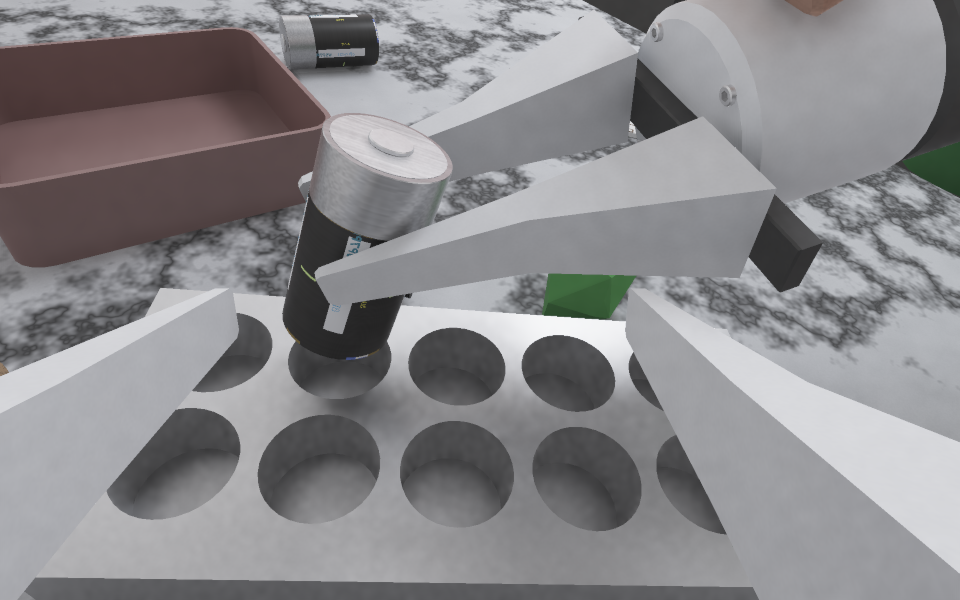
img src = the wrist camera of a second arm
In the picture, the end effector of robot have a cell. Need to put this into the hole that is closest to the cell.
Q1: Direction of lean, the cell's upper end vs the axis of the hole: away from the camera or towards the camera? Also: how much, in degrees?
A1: Away, 3.5°

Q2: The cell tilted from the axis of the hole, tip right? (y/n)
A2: No

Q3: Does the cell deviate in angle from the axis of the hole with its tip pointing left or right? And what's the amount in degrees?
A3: Left, 14.7°
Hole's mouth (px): (340, 357)
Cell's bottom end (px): (337, 321)
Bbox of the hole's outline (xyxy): [288, 320, 391, 399]
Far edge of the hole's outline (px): (338, 320)
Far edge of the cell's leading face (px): (334, 286)
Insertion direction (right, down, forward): [-0.14, 0.70, 0.70]
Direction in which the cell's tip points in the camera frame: [-0.36, 0.73, 0.58]
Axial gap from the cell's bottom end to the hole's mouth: 18.0 mm
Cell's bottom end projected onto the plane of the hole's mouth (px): (340, 357)
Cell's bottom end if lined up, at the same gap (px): (338, 320)
